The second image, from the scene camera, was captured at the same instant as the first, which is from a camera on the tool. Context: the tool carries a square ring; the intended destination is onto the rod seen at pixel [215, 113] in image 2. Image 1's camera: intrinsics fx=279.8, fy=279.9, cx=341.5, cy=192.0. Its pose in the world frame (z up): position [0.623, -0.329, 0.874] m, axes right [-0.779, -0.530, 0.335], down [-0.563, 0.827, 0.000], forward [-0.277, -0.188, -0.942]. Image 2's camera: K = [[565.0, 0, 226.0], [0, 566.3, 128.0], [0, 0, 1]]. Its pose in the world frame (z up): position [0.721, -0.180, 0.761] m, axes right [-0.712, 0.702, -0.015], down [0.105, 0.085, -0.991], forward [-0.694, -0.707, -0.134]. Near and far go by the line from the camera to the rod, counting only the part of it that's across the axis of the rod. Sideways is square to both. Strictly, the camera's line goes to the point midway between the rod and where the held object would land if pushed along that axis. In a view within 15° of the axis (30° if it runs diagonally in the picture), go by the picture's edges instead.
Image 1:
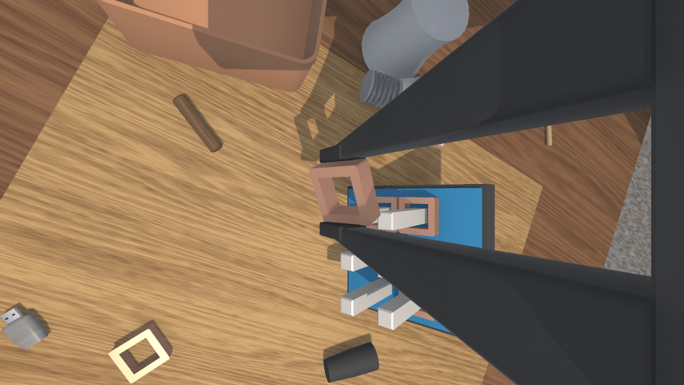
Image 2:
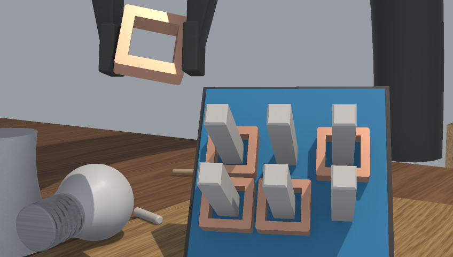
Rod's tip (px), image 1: [384, 220]
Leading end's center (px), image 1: [349, 188]
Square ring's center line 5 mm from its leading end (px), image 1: [343, 193]
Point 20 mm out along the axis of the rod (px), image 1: [364, 224]
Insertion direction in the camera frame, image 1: [0.63, 0.00, 0.78]
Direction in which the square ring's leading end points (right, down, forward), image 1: [0.57, -0.39, 0.72]
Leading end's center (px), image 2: [151, 50]
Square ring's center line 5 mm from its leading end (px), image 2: [153, 44]
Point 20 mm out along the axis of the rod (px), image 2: [206, 92]
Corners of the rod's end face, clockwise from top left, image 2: [207, 104], [225, 104], [224, 122], [205, 122]
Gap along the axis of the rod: 41.3 mm
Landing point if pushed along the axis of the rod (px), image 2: [178, 99]
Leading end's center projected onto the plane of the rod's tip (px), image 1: [395, 189]

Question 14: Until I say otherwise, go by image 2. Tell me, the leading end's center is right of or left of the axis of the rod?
Left

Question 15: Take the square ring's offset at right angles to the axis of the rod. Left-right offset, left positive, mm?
11.8 mm

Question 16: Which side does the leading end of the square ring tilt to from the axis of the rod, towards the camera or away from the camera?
Away

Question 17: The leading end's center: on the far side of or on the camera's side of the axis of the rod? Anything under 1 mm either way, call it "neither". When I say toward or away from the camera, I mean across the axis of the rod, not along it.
Far side

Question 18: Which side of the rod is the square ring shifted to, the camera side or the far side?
The far side, 14.8 mm.

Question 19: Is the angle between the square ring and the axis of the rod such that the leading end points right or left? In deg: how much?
Left, 20 degrees

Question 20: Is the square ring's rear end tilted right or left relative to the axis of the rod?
Right
